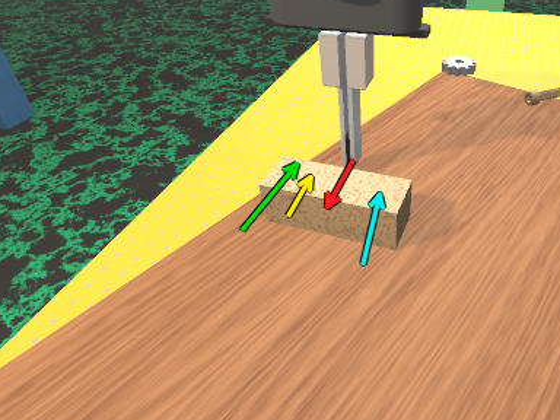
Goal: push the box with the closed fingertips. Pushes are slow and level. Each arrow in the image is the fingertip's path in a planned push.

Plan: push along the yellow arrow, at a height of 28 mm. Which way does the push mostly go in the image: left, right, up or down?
up

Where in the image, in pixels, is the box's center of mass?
(337, 200)

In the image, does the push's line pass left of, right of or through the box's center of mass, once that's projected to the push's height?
Left of it

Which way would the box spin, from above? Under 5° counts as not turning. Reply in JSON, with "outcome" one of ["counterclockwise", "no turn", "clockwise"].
{"outcome": "clockwise"}
